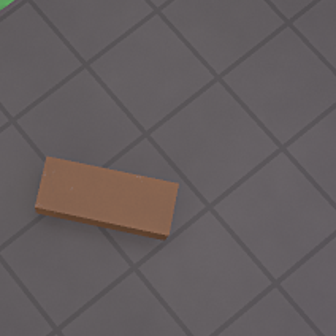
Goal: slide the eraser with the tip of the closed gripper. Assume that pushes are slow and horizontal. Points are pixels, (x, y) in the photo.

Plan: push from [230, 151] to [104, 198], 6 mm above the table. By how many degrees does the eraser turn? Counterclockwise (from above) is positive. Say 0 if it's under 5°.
-31
